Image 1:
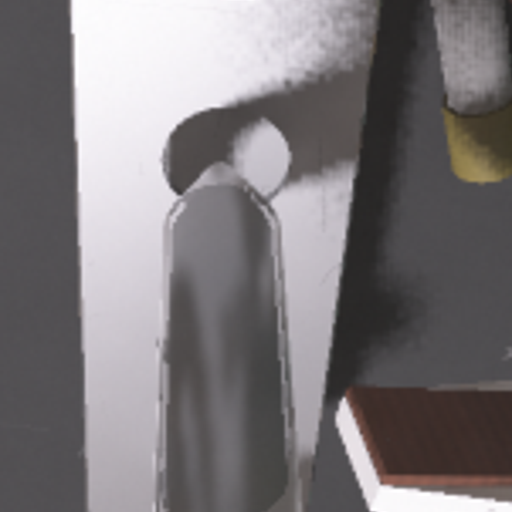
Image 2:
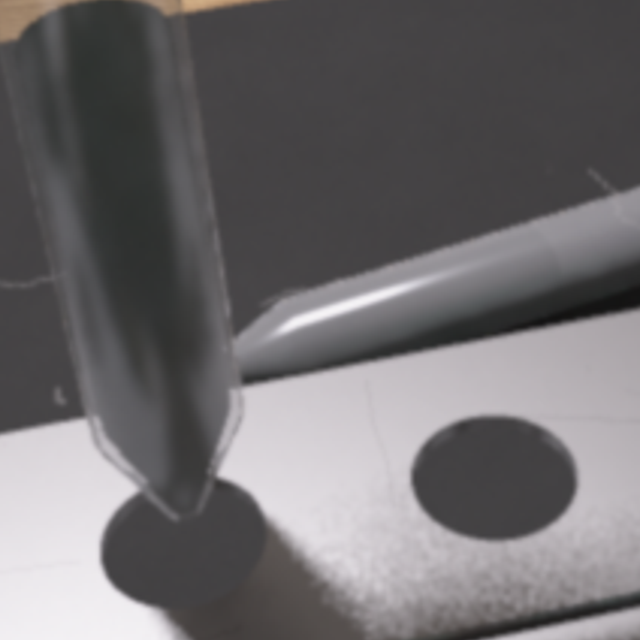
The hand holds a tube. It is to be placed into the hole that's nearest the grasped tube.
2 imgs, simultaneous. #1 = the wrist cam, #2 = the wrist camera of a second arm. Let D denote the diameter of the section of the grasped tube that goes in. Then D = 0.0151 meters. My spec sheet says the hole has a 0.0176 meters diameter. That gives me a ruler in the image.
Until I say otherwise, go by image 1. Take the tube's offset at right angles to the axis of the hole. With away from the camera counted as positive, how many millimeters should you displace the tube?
1 mm
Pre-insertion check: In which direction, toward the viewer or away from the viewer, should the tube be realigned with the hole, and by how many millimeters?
Away from the viewer, 1 mm
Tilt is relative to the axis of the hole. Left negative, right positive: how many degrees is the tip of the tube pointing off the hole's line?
-2°
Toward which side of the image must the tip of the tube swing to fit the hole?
Right
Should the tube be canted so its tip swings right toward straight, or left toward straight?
Right
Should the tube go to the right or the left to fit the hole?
It should go to the right.
